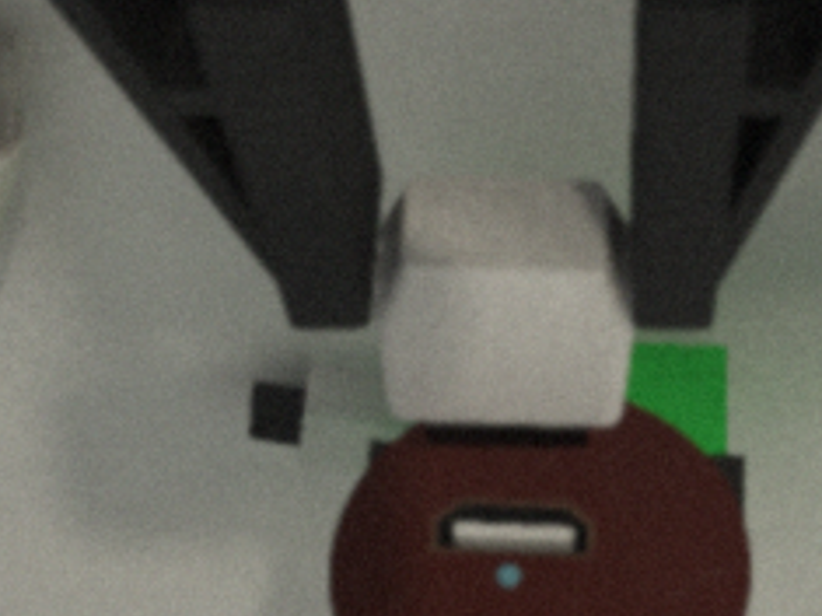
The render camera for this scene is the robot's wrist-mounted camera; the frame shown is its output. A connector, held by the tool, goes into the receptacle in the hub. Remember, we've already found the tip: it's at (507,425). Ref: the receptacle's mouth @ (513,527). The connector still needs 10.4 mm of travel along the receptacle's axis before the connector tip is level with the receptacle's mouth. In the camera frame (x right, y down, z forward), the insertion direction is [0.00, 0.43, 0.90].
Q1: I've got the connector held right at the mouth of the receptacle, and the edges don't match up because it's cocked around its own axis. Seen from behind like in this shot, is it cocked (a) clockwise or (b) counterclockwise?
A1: b
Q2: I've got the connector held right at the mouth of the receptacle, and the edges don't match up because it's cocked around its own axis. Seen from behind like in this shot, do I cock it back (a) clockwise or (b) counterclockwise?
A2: a
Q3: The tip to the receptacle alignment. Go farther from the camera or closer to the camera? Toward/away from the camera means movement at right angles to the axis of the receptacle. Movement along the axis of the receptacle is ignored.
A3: closer
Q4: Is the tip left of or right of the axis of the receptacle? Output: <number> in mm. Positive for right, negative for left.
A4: 0.6
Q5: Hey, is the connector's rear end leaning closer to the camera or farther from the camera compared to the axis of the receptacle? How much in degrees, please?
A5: closer, 4°
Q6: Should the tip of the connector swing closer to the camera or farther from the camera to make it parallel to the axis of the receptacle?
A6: closer
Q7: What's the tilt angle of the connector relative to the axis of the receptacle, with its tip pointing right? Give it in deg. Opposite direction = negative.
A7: -3
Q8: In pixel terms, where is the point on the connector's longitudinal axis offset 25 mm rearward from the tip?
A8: (506,253)
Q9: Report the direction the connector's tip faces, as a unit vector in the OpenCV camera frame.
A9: [-0.06, 0.37, 0.93]
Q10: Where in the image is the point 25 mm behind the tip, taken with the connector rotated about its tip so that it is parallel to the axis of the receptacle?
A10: (487,234)
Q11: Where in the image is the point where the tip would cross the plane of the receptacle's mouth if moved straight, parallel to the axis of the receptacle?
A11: (514,485)
